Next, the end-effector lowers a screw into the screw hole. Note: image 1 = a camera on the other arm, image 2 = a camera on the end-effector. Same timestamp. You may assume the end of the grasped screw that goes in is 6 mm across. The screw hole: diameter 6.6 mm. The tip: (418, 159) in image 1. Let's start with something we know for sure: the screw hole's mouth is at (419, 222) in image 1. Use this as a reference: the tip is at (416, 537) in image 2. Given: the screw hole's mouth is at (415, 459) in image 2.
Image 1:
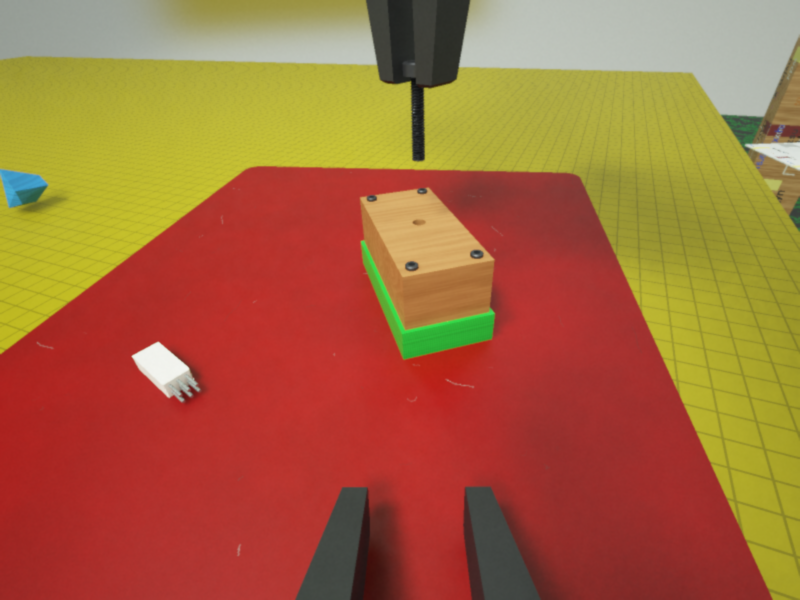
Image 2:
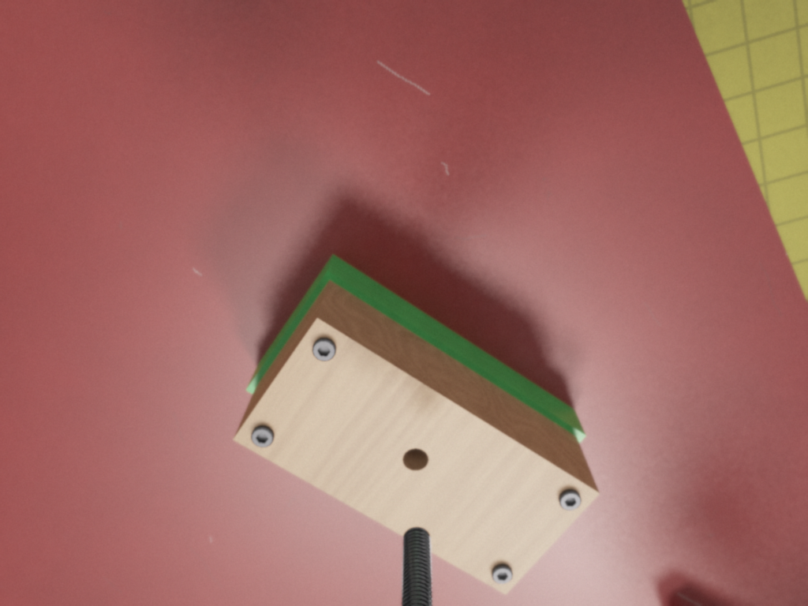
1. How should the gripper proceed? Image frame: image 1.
It's lined up and straight, so slide it straight in.
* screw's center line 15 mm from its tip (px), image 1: (417, 123)
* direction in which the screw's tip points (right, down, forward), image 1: [0.03, 0.81, 0.58]
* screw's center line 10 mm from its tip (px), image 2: (416, 569)
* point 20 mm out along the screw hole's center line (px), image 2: (416, 509)
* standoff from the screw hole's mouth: 30 mm
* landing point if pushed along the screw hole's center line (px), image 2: (415, 458)
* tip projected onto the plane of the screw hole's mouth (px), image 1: (419, 222)
